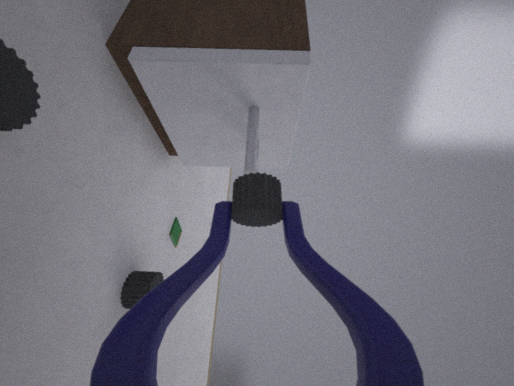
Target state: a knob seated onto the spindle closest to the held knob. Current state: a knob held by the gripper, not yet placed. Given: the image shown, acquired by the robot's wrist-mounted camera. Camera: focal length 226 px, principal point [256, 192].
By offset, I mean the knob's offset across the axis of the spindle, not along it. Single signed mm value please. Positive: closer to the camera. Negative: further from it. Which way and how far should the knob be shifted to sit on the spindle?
-4.7
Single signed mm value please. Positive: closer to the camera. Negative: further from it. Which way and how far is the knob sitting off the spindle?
4.7
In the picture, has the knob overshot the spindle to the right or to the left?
It has overshot to the right.
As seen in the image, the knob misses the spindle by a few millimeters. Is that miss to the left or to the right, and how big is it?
To the right, 3.5 mm
